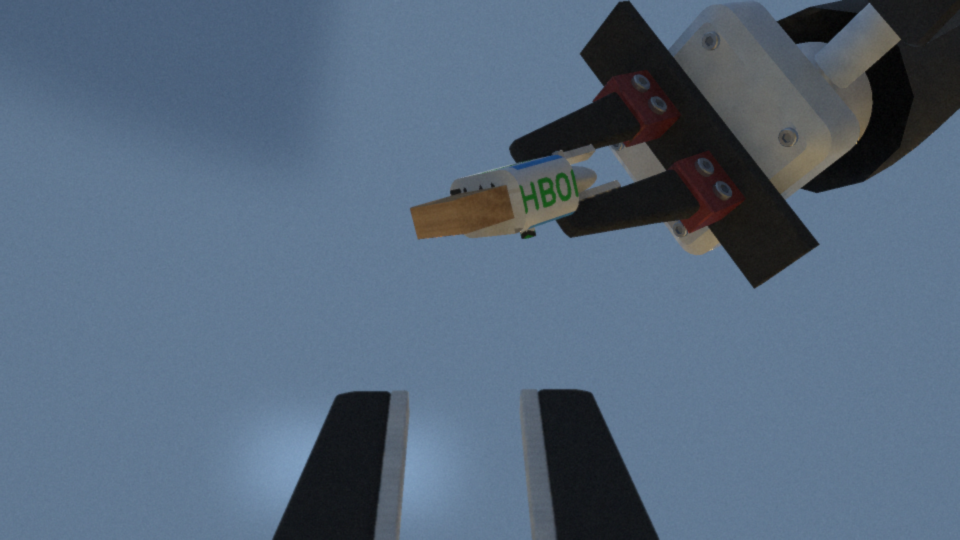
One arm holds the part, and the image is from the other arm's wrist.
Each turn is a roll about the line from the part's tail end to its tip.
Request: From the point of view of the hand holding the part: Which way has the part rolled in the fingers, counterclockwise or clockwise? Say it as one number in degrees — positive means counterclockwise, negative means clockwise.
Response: 29
